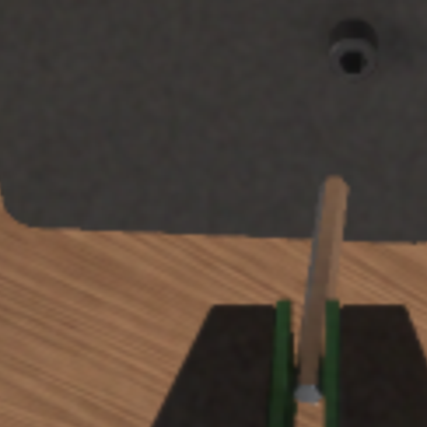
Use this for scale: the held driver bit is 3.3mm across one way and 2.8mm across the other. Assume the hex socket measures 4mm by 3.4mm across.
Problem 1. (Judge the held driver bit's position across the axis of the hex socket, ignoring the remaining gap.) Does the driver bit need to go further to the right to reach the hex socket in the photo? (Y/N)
Y
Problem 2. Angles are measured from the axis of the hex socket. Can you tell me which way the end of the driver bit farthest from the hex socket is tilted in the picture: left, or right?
Left
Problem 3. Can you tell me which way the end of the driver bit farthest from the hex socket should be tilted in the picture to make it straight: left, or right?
Right
